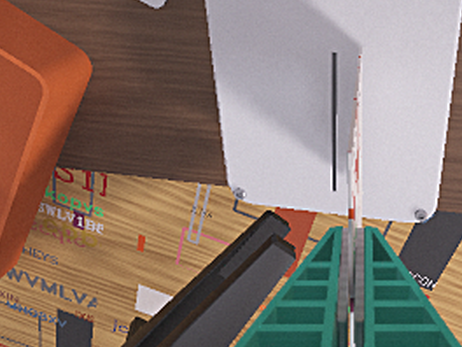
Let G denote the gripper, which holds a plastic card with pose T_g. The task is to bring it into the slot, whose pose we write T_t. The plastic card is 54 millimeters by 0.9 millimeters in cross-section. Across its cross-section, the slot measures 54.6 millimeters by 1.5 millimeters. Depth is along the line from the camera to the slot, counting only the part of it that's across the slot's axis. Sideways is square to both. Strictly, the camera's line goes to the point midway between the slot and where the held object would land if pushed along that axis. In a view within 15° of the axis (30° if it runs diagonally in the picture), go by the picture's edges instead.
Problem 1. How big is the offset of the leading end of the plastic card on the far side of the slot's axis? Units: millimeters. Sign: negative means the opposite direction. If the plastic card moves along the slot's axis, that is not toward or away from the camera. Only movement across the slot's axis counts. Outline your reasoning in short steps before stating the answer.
Tip at (361, 125), slot at (334, 127)
Gap along the axis ≈ 2.7 mm
Pushed straight in, it lands at (362, 121)
Its miss has a component of 16.6 px toward the camera
Scale that way ≈ 2.51 px/mm
Offset = 16.6 / 2.51 = 6.6 mm
Answer: -6.6
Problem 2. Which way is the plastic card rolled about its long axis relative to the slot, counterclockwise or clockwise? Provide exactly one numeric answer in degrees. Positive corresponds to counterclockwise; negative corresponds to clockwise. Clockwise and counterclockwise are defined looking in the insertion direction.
2
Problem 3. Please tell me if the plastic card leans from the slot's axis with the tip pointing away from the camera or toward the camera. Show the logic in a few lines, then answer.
If it were straight, the plastic card would be seen about 27° from end-on
It's seen about 20° from end-on
Its back end leans 27 - 20 = 7° toward the camera, so its tip points away from the camera
Answer: Away
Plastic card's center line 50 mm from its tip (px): (357, 193)
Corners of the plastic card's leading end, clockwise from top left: (359, 50), (362, 50), (362, 190), (360, 190)
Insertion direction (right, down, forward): [0.15, -0.50, 0.85]
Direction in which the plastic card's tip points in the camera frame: [0.01, -0.42, 0.91]
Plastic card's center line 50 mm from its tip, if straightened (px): (331, 207)
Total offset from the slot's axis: 10.7 mm
